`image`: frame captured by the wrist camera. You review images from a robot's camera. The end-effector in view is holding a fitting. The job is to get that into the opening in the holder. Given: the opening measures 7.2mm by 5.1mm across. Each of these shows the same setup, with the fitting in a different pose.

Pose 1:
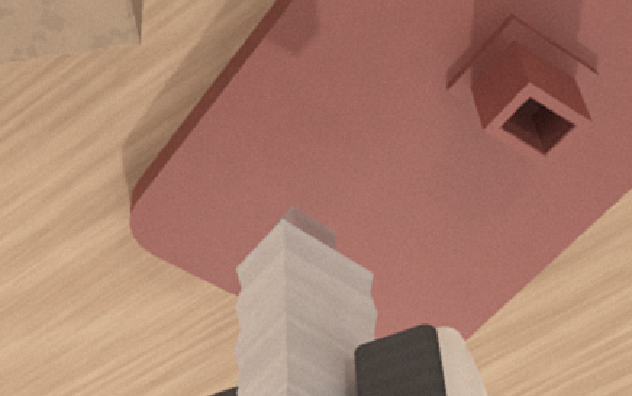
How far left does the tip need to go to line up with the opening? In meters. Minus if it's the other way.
-0.0300

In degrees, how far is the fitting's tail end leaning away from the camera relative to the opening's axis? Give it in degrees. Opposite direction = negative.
-2

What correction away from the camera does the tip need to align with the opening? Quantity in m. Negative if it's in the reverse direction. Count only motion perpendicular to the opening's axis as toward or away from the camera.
-0.0059
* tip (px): (303, 228)
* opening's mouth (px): (537, 126)
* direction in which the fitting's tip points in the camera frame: [0.02, -0.66, 0.75]

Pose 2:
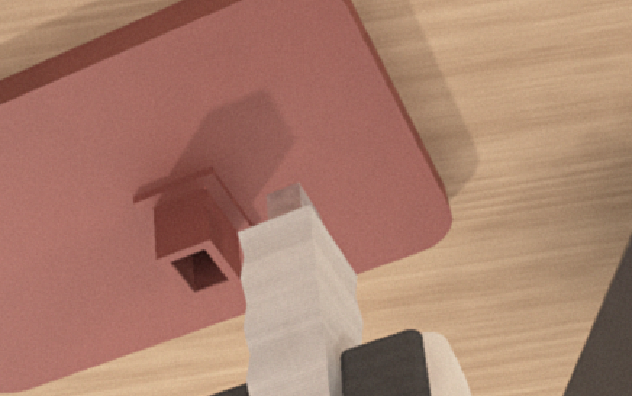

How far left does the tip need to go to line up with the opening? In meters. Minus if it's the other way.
0.0128

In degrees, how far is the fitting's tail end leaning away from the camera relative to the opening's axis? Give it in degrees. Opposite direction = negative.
-3

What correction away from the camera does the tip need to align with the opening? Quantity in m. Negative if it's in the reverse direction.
0.0163
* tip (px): (293, 204)
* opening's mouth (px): (199, 271)
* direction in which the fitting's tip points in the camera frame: [-0.04, -0.76, 0.65]

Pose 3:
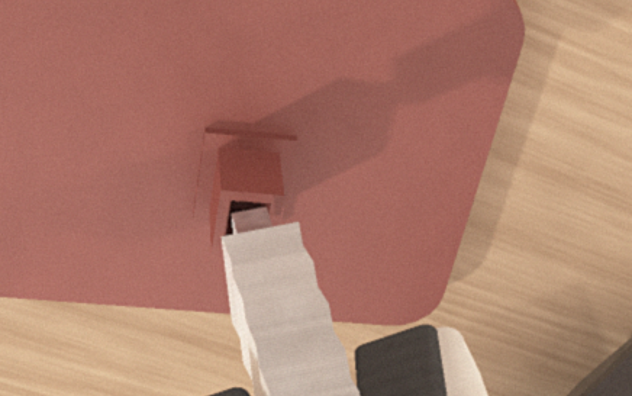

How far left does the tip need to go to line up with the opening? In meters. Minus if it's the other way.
0.0004

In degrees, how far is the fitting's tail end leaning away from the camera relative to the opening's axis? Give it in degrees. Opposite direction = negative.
2

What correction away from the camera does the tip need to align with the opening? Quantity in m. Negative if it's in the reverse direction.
0.0018
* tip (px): (250, 229)
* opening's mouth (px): (247, 225)
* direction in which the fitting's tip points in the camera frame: [-0.18, -0.67, 0.72]

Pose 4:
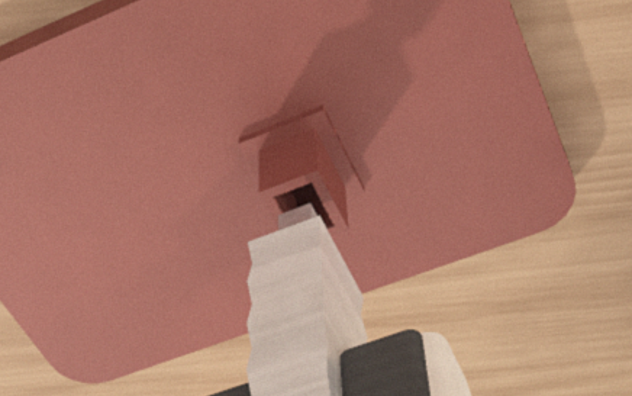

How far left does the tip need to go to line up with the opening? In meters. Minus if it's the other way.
0.0000

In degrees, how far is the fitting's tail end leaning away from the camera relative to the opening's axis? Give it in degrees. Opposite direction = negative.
0

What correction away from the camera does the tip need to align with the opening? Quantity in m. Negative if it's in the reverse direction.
0.0000
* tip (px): (304, 227)
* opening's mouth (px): (304, 211)
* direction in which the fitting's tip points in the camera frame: [0.02, -0.66, 0.75]

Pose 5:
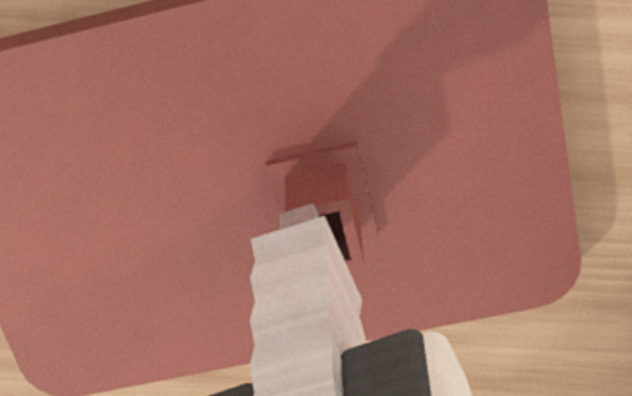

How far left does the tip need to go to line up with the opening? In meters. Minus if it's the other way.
-0.0024

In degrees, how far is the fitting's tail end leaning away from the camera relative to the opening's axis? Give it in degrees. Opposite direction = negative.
6

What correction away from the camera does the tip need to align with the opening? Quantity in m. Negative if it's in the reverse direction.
0.0024
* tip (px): (305, 227)
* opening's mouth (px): (325, 240)
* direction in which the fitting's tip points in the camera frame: [0.02, -0.66, 0.75]

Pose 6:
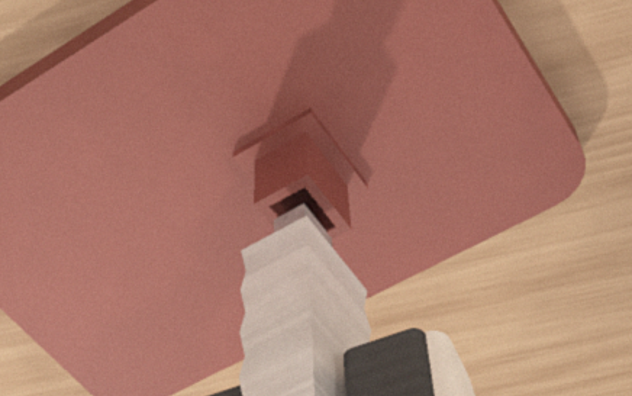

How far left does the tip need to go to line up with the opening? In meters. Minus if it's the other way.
0.0000

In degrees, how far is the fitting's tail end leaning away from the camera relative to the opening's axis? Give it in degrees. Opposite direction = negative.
0

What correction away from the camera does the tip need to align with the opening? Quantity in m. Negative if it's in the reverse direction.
-0.0001
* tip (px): (303, 227)
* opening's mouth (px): (303, 216)
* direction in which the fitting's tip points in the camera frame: [0.02, -0.66, 0.75]

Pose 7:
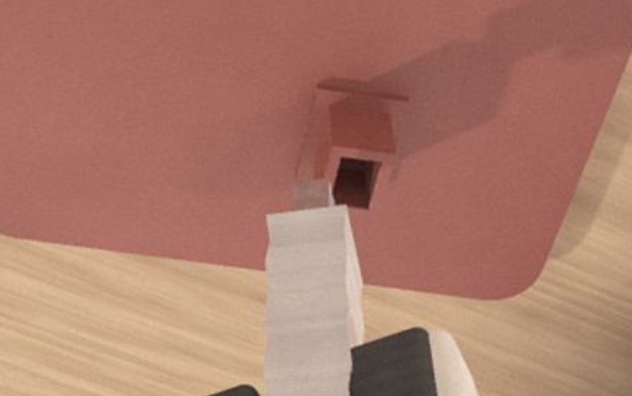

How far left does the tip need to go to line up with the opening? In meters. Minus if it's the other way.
-0.0050

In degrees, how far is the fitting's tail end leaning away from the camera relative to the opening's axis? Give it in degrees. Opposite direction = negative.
9

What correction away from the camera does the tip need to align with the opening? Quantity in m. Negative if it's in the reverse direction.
0.0021
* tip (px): (315, 198)
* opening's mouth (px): (355, 184)
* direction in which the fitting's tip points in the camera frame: [0.04, -0.77, 0.63]

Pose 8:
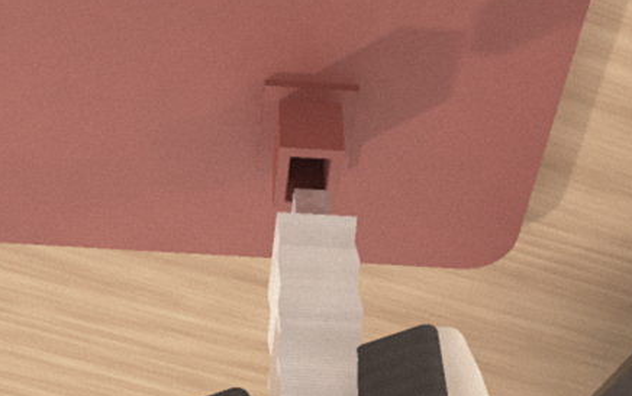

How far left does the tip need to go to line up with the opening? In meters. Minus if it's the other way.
0.0001

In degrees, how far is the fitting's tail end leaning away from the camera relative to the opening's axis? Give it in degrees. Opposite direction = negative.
0

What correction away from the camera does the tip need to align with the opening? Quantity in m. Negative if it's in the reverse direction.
-0.0002
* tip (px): (309, 208)
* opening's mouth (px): (307, 180)
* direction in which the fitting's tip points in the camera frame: [0.02, -0.74, 0.68]
